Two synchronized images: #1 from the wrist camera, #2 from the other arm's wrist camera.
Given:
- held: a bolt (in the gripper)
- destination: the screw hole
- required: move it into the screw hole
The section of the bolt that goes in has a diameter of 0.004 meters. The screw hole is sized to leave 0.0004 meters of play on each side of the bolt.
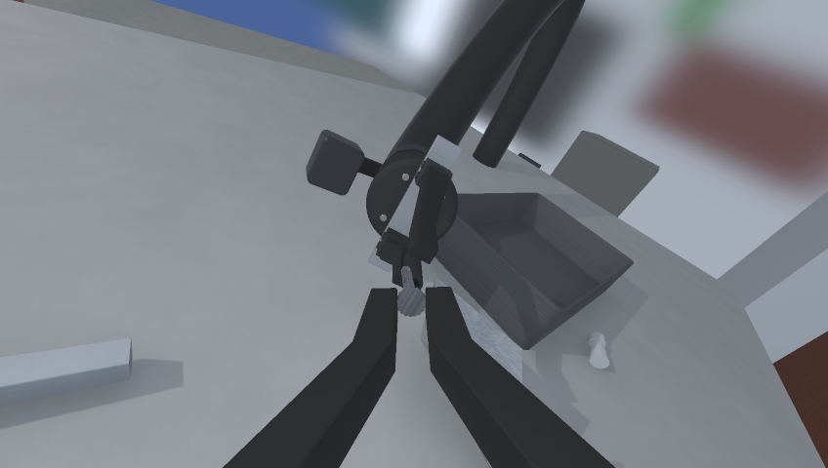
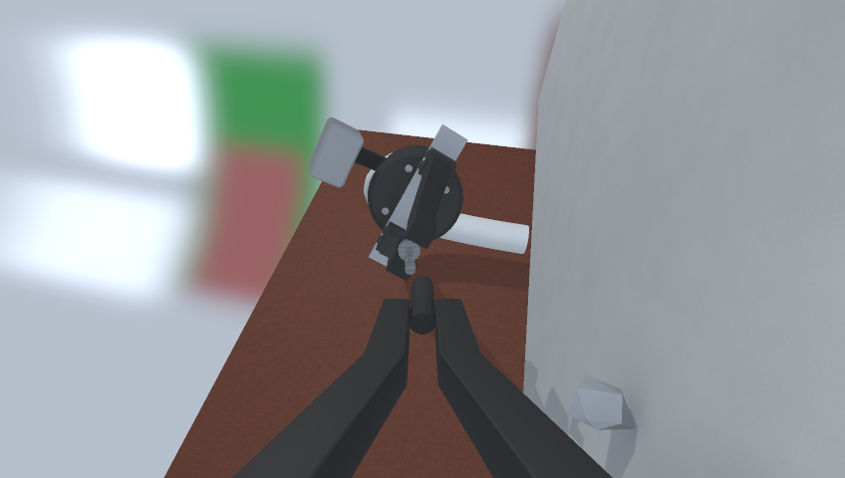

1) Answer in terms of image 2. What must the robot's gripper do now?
Tilt the bolt's rear end 3° to the right and 4° nearer to the camera, pivoting on its leading end. Shift the bolt 4.6 mm to the right and 5.5 mm further from the camera. Then push it straight in.
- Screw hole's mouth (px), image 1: [413, 284]
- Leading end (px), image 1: [406, 270]
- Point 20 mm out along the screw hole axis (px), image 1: [414, 314]
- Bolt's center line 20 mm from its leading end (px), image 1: [410, 297]
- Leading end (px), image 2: [410, 270]
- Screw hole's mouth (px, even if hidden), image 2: [422, 285]
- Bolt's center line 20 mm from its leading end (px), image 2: [409, 252]
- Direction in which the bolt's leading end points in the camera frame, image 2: [0.06, 0.29, -0.96]
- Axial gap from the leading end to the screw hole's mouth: 0.8 mm
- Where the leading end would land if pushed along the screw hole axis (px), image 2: [410, 271]
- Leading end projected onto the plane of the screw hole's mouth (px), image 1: [406, 269]
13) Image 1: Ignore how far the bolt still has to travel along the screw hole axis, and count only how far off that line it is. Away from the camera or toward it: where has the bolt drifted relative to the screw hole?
Toward it
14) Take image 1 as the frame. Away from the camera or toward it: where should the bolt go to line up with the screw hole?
Away from it
